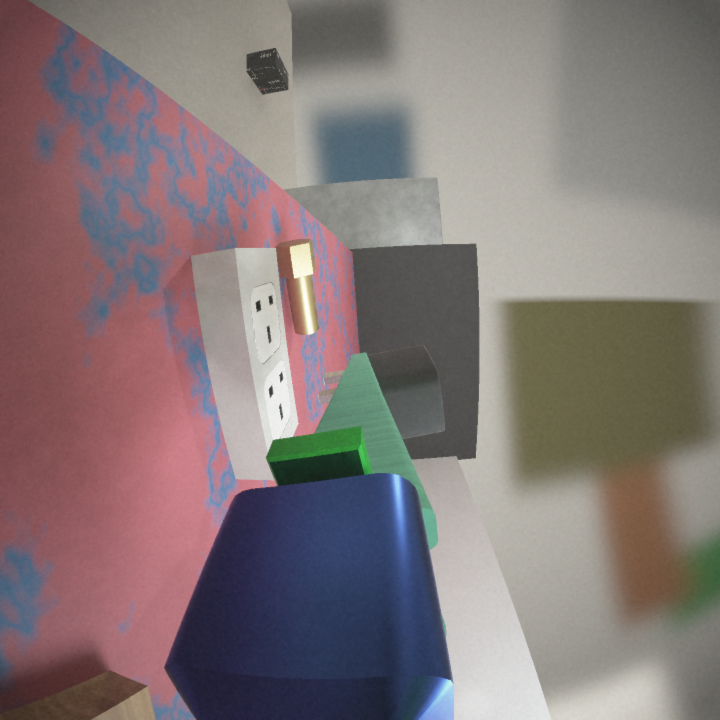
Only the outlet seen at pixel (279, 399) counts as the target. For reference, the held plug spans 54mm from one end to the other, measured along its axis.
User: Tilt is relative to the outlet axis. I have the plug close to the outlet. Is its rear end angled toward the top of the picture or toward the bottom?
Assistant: Top
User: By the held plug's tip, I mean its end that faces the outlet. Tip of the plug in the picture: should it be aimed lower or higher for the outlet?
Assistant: higher
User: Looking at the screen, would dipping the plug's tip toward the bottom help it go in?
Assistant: No
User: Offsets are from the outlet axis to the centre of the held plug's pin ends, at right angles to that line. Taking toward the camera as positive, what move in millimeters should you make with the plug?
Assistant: -17 mm
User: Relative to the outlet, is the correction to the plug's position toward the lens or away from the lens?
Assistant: Away from the lens
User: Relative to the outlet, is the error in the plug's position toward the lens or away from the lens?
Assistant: Toward the lens
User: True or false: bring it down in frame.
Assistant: False
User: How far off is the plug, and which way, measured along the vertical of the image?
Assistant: 4 mm toward the bottom
